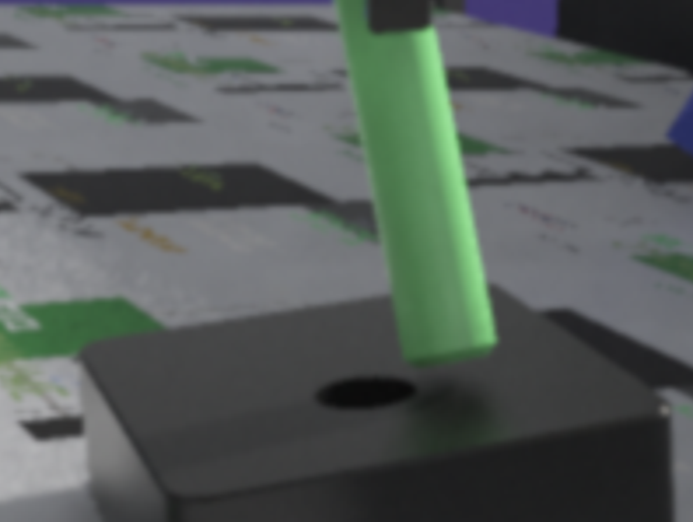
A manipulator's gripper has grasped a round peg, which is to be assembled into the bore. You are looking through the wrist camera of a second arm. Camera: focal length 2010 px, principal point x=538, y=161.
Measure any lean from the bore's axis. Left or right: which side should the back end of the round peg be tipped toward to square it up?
Right
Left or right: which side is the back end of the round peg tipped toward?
Left
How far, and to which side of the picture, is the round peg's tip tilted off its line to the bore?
7° to the right
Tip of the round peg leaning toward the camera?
Yes
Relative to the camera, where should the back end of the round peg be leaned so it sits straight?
Toward the camera
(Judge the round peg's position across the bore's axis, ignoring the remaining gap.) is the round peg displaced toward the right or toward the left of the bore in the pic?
toward the right
